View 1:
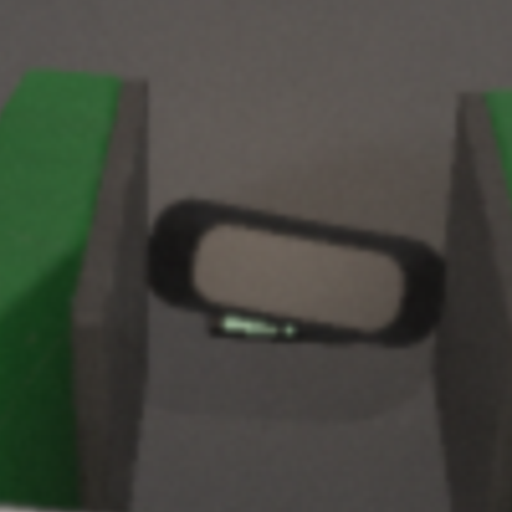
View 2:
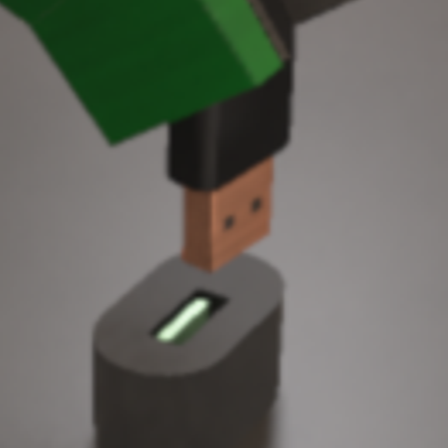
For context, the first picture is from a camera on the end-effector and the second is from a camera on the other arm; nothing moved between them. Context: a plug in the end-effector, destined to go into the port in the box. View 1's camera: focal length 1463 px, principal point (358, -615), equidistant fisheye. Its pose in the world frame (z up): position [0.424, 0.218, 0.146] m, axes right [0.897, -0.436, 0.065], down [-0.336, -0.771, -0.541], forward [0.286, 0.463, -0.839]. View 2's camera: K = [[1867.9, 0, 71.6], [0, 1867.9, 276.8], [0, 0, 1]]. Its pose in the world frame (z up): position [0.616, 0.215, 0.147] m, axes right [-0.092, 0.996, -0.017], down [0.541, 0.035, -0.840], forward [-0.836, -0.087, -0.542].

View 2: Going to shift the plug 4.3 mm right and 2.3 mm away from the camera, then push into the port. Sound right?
No. That move goes the wrong way. Twist the plug 8 degrees counterclockwise, as seen from its tail end. Shift the plug 4.3 mm left and 2.3 mm away from the camera. Then guide it straight in.

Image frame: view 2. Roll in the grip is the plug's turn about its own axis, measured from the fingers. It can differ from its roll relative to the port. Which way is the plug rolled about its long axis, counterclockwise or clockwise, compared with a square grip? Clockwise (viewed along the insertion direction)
clockwise
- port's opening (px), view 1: (282, 314)
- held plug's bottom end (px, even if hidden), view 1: (287, 263)
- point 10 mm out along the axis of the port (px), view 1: (284, 321)
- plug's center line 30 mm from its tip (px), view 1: (297, 277)
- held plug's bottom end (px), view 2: (226, 248)
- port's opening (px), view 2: (189, 316)
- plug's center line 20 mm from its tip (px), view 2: (231, 100)
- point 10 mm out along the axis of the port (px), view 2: (191, 248)
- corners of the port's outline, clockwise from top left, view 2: (146, 334), (197, 287), (231, 298), (181, 346)
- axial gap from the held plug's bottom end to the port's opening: 11.6 mm
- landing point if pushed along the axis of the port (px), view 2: (223, 327)
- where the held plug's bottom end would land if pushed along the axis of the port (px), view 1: (284, 259)
